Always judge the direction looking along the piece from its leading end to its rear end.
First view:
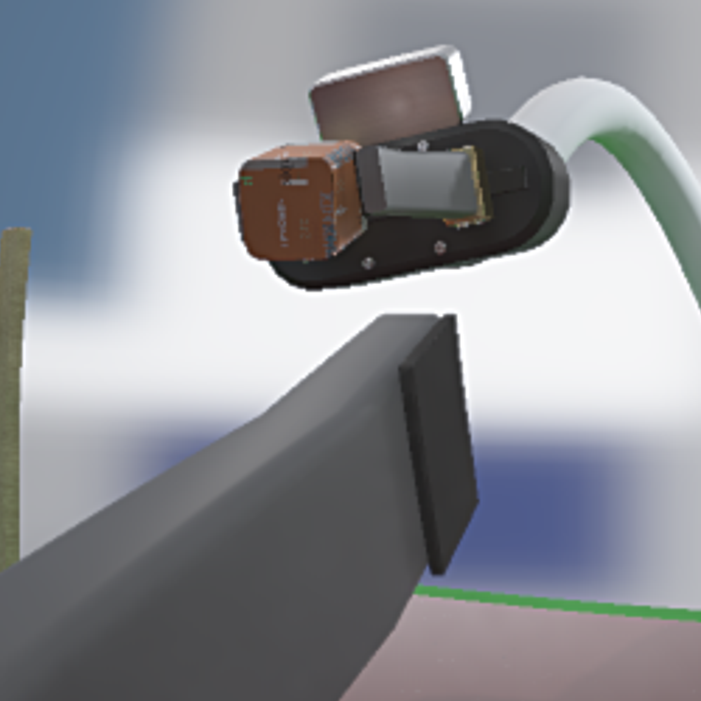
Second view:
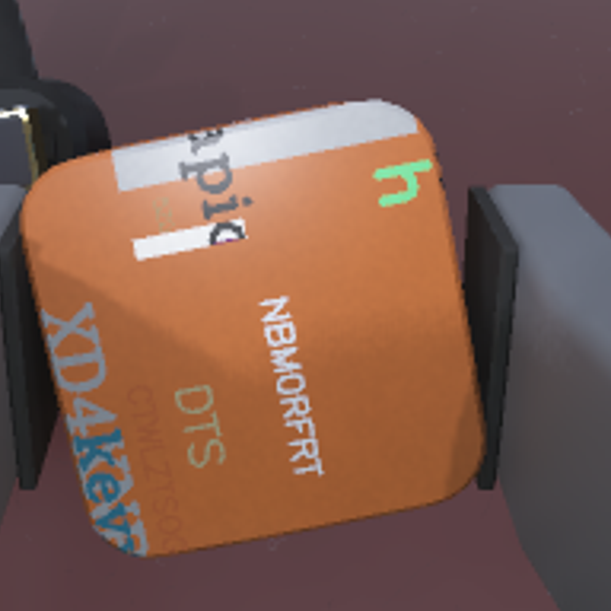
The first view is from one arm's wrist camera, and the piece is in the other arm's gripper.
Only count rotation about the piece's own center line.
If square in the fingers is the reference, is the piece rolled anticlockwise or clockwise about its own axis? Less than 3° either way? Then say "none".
clockwise

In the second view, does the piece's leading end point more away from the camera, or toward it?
away
